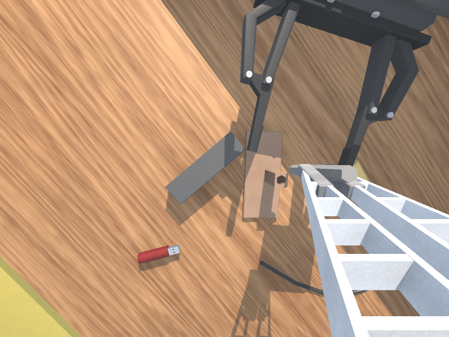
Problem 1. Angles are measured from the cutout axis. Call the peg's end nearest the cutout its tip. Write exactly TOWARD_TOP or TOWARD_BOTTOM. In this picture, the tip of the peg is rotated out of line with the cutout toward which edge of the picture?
TOWARD_BOTTOM
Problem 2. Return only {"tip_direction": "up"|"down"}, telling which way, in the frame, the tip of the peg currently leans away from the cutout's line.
{"tip_direction": "down"}
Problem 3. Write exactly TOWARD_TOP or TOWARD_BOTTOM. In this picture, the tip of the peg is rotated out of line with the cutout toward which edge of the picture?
TOWARD_BOTTOM
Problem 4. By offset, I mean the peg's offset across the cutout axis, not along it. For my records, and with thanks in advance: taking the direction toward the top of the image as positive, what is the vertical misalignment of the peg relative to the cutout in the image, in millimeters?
+12.7 mm
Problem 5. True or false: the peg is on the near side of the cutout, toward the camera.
False
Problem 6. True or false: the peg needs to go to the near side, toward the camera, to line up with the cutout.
True
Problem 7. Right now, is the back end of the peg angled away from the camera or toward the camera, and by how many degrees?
Toward the camera, 4 degrees
